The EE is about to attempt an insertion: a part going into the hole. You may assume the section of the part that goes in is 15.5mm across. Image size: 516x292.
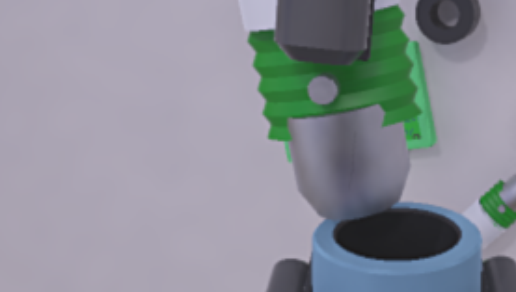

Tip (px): [359, 202]
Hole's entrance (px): [397, 231]
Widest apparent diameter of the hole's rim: 122 px
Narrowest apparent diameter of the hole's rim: 51 px
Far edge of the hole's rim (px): [396, 208]
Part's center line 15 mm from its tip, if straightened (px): [359, 95]
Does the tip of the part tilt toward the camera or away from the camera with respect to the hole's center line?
Toward
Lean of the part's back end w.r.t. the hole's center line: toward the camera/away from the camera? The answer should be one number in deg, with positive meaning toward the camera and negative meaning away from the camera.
-2
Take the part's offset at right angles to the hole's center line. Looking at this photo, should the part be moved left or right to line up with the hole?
It should be moved right.
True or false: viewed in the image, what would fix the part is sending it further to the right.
True
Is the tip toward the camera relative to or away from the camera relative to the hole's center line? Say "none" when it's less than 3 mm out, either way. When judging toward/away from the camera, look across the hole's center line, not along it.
none
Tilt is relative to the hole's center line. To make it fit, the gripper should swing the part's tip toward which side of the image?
Left
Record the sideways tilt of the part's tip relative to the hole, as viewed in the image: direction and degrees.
Right, 11°
